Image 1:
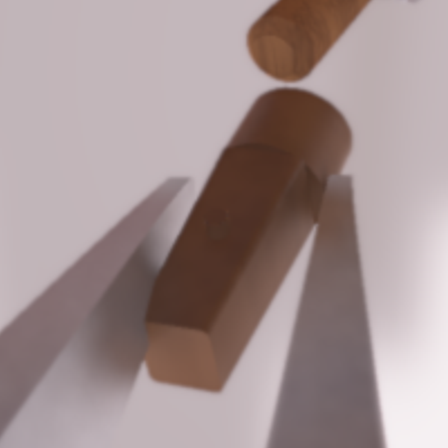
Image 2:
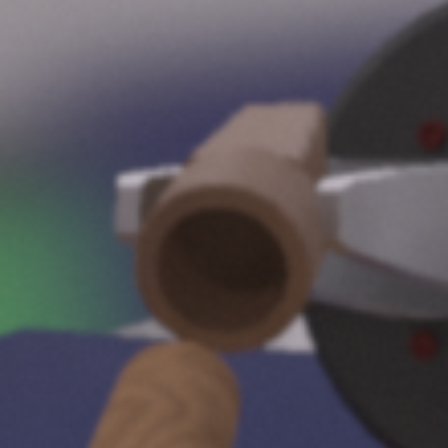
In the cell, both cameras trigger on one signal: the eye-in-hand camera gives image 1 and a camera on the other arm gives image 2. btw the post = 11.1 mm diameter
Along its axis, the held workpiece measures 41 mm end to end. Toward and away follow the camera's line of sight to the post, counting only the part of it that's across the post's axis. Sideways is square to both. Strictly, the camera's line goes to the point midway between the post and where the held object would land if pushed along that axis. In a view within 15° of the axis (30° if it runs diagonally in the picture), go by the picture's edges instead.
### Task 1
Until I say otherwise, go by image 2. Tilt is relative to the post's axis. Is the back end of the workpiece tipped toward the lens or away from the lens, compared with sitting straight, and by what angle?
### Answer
Toward the lens, 5°
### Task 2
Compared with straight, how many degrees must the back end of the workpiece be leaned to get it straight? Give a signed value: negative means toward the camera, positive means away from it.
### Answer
+5°
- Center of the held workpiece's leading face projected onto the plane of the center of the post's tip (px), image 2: [220, 277]
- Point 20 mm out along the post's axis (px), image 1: [203, 133]
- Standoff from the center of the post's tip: 2.1 mm
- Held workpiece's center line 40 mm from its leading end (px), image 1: [183, 348]
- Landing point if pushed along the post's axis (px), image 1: [306, 122]
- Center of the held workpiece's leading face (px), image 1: [300, 130]
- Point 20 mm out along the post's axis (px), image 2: [201, 327]
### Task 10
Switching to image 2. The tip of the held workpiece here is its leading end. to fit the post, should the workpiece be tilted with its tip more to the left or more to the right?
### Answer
right
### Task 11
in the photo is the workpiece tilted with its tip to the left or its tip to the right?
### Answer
left
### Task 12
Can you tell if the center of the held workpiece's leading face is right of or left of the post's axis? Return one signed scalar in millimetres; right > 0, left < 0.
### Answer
0.3
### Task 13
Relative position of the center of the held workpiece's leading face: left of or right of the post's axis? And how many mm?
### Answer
Right, 0.3 mm
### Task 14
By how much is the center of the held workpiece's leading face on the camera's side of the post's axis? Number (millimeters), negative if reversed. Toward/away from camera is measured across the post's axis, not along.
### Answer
11.4
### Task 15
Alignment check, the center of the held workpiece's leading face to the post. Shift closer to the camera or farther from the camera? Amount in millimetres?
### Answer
Farther, 11.4 mm
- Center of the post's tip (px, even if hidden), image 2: [180, 392]
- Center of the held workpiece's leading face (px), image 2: [222, 270]
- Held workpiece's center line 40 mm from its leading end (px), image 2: [284, 154]
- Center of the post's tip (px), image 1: [274, 56]
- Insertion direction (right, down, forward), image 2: [0.02, 0.27, -0.96]
